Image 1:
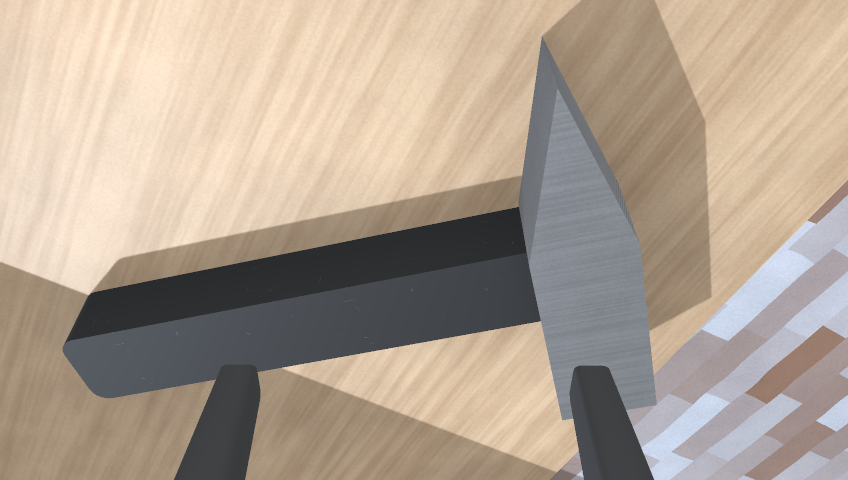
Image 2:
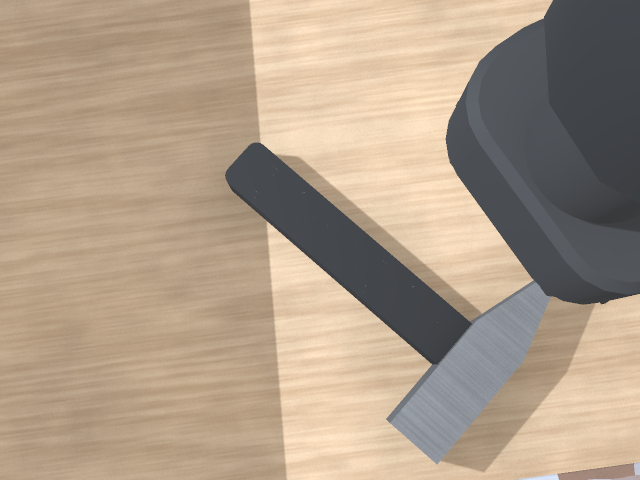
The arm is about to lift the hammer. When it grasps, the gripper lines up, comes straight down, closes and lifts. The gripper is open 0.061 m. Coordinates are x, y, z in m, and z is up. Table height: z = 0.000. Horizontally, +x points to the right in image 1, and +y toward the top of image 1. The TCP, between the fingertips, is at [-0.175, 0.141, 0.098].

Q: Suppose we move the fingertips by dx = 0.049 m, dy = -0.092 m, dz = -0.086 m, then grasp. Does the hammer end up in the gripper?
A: No.

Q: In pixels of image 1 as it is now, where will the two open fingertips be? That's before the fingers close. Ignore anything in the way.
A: [471, 377] and [644, 378]
